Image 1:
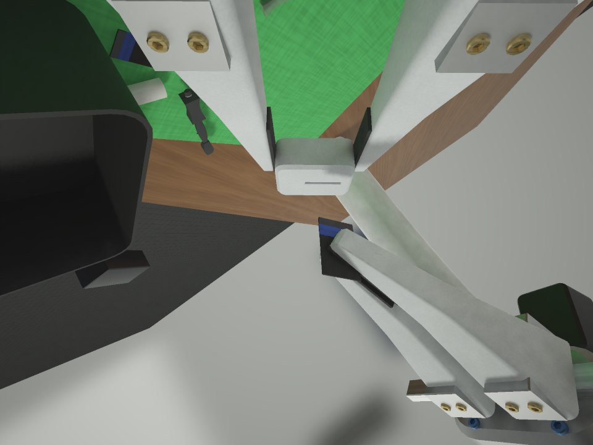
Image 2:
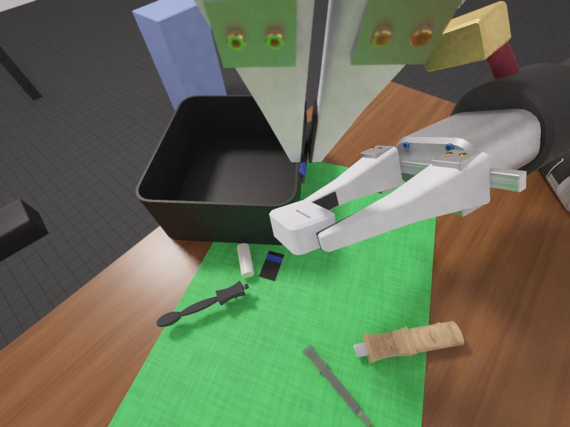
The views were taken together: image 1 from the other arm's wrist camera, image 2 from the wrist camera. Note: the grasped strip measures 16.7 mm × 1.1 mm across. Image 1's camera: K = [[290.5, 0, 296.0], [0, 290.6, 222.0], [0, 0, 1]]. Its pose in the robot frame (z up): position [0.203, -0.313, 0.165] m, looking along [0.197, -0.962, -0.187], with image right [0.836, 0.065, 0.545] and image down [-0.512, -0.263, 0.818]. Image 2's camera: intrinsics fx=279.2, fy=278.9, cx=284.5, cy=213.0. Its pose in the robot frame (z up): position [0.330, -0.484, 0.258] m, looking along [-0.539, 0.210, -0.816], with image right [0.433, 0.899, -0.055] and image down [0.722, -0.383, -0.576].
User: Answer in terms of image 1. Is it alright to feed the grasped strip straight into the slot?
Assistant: Not yet. Tilt the grasped strip's rear end 3° left and 19° to the far side, pivoting on its leading end. Turn it 19° counterclockwise, as seen from its rear end. Shift the grasped strip 5.2 mm left and 0.9 mm to the near side. Then push it straight in.
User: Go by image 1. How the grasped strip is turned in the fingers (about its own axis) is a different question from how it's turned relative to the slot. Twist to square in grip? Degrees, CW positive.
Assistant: +6°
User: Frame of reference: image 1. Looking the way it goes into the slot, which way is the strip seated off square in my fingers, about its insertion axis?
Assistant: Counterclockwise
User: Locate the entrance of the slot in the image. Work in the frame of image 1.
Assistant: [322, 183]
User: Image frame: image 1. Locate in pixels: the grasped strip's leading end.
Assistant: [335, 221]
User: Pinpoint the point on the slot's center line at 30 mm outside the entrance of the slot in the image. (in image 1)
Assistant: [324, 242]
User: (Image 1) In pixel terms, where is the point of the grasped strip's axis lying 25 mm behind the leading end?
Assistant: [340, 268]
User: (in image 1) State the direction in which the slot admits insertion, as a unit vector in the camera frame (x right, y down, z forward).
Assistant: [0.01, -0.93, 0.37]
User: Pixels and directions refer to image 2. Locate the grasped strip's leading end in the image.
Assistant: [301, 181]
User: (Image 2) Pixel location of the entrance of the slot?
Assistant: [303, 213]
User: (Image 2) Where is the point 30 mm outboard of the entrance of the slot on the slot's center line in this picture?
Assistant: [293, 160]
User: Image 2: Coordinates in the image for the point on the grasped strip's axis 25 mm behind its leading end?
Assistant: [308, 131]
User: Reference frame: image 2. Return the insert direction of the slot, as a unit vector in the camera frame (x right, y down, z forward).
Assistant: [0.18, 0.92, 0.35]
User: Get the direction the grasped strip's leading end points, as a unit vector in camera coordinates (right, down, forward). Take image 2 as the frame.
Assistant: [-0.13, 0.96, 0.24]
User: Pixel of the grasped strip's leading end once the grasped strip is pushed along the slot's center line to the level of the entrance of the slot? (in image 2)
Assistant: [307, 216]
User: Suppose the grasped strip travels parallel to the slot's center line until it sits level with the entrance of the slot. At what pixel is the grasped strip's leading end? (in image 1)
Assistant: [333, 183]
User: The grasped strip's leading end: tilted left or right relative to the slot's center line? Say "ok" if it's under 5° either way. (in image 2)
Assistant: left
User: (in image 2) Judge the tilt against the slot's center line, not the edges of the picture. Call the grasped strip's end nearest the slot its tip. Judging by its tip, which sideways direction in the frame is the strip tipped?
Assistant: Left
